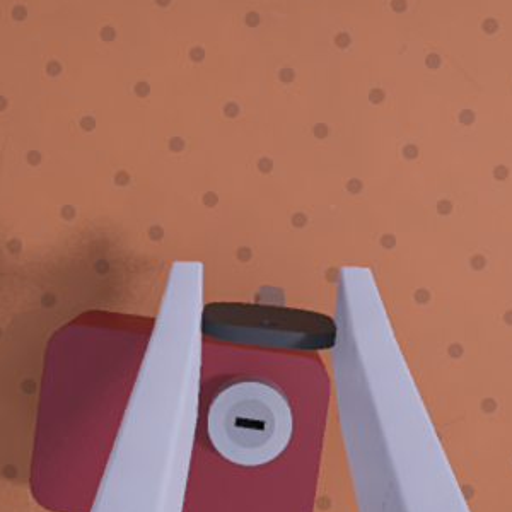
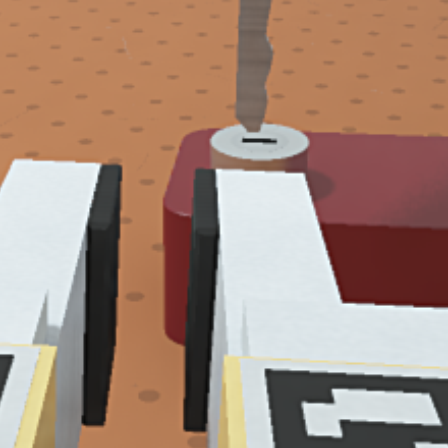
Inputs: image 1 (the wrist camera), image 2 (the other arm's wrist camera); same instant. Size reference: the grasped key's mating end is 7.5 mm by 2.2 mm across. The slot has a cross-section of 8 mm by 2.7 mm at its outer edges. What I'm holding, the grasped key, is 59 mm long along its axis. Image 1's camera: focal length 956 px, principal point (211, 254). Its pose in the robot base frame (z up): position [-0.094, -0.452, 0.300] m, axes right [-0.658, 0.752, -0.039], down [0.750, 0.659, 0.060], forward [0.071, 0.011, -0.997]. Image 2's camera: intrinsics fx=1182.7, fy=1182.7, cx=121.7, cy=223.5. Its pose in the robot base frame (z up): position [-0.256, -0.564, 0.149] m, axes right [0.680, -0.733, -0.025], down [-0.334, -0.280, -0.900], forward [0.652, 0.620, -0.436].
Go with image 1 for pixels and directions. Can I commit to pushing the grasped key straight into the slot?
No. Swing the grasped key's tail end 3° toward the top of the picture, pivoting on its tip. Shift the grasped key 4.4 mm to the left and 37.9 mm toward the bottom of the picture. Then push it straight in.

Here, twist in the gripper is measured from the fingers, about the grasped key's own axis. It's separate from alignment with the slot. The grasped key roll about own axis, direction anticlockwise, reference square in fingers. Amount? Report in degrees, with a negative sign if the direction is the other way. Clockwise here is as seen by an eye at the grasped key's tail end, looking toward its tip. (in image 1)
-4
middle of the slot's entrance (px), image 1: (249, 423)
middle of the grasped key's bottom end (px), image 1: (267, 289)
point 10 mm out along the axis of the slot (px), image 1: (249, 432)
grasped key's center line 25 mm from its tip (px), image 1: (267, 306)
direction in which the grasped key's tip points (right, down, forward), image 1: [0.06, -0.12, 0.99]
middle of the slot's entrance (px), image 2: (259, 140)
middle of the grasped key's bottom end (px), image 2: (253, 130)
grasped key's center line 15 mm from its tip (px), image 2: (257, 56)
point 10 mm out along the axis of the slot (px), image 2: (260, 100)
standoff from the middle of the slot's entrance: 17.4 mm
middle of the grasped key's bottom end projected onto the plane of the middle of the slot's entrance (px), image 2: (251, 210)
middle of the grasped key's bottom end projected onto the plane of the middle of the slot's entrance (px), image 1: (266, 283)
